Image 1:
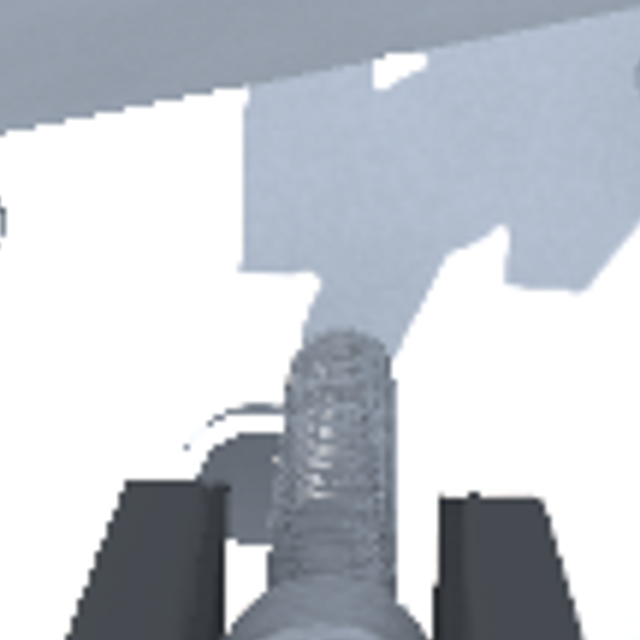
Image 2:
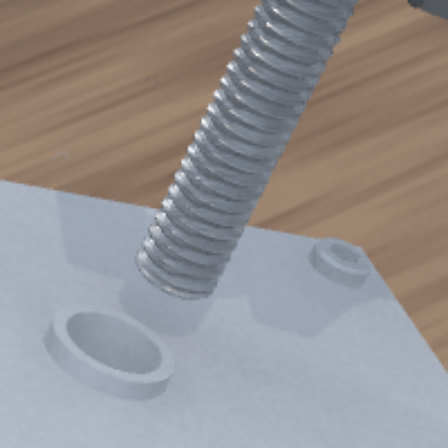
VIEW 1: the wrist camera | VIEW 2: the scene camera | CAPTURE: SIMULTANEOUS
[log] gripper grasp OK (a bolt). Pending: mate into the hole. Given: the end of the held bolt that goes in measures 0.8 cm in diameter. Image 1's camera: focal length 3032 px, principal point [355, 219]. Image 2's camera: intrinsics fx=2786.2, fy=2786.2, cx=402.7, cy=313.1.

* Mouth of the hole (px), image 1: [256, 489]
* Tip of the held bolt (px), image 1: [340, 378]
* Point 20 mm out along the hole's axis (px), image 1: [243, 609]
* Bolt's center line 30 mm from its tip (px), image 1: [331, 567]
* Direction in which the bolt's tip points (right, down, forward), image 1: [0.01, -0.33, 0.94]
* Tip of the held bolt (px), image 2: [173, 276]
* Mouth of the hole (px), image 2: [114, 342]
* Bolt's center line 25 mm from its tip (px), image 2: [286, 47]
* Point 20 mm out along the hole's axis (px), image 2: [204, 153]
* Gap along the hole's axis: 3 mm
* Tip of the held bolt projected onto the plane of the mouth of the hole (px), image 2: [161, 301]
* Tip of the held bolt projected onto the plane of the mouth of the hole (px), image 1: [341, 363]
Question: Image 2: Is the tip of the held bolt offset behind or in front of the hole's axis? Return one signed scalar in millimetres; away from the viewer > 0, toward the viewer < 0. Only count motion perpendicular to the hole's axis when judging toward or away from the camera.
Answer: 11
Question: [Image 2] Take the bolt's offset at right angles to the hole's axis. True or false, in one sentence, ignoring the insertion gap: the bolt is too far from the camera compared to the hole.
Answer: True, it is too far from the camera.
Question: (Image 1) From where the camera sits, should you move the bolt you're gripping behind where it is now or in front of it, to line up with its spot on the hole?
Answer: Behind
